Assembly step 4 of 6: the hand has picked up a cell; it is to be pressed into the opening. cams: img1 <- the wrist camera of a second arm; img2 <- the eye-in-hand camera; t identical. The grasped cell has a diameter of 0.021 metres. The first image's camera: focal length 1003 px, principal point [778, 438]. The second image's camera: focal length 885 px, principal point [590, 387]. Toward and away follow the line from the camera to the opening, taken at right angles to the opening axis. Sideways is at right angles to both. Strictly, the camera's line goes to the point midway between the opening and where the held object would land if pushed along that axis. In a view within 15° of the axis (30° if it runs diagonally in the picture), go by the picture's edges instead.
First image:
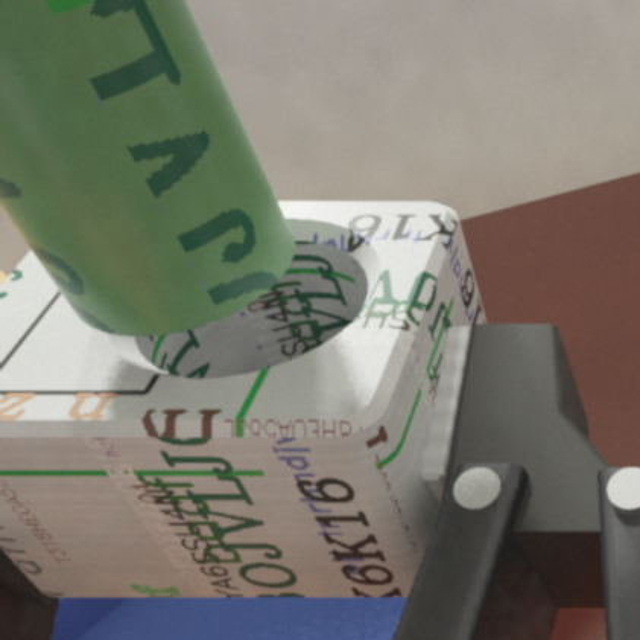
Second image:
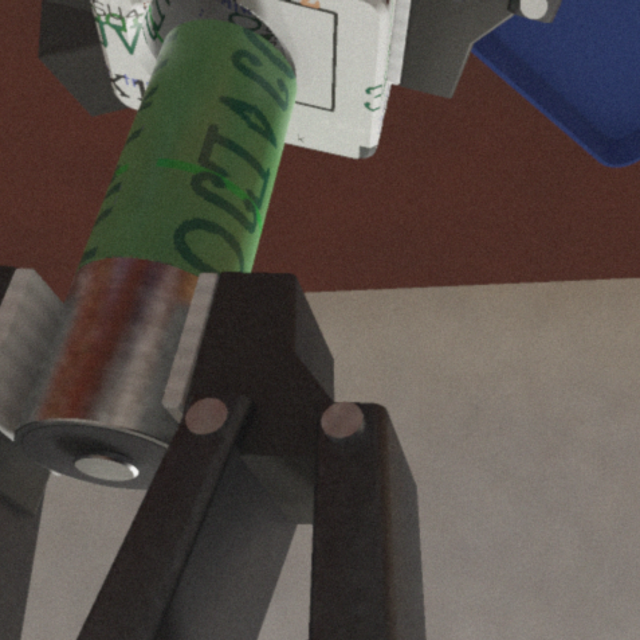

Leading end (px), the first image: [187, 270]
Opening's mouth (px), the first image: [248, 291]
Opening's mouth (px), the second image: [213, 57]
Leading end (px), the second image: [231, 72]
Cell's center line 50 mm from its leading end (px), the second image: [150, 326]
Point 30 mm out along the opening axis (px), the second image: [162, 194]
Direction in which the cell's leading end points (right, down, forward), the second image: [0.02, -0.87, 0.49]
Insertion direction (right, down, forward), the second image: [0.05, -0.87, 0.49]
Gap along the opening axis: 4.0 mm
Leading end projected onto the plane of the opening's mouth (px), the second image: [237, 55]
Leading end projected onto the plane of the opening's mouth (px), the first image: [204, 302]

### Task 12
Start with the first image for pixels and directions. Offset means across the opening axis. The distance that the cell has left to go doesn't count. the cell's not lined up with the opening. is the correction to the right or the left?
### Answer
to the right

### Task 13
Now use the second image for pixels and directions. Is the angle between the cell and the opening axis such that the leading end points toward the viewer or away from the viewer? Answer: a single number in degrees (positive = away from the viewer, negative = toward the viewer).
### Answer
+1
